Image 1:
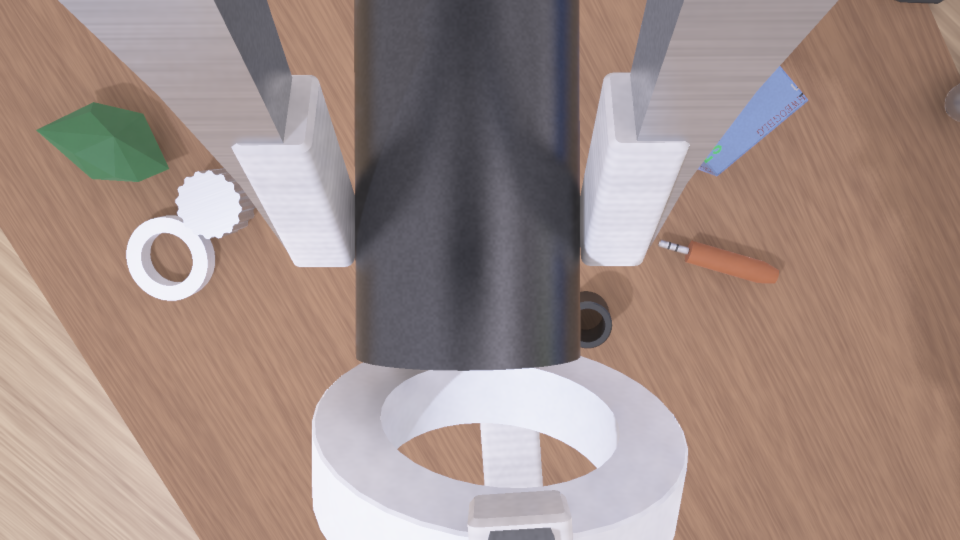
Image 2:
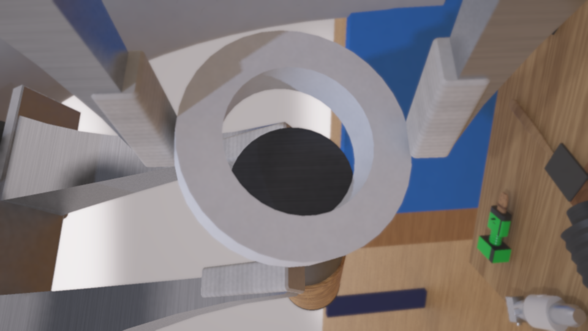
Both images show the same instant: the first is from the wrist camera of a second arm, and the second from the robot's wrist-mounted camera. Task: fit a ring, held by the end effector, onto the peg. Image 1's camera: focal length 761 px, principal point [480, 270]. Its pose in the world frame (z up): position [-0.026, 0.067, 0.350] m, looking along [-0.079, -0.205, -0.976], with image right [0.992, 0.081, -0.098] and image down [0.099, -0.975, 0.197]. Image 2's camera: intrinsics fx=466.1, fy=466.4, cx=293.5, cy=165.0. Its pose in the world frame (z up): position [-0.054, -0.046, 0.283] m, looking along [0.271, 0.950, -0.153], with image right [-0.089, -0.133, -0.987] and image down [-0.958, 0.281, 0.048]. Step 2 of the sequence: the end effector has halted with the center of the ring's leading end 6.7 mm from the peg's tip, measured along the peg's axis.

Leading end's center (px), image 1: [500, 416]
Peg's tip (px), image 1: [468, 355]
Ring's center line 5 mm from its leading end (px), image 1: [496, 455]
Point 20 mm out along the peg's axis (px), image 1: [469, 537]
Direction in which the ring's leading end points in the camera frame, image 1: [0.07, -0.94, -0.33]
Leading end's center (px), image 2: [288, 154]
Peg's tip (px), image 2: [290, 184]
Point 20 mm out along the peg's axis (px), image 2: [281, 141]
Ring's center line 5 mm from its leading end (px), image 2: [295, 145]
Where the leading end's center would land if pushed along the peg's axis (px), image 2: [290, 167]
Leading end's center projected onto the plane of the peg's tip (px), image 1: [499, 354]
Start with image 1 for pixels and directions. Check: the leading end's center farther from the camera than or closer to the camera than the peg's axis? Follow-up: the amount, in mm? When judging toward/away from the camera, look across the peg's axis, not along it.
0 mm
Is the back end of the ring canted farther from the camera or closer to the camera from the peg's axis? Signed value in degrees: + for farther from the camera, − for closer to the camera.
+19
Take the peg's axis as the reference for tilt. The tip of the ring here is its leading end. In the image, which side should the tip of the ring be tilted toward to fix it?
Left
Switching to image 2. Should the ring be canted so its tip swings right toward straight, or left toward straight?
Right
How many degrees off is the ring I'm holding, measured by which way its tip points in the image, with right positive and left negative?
-18°
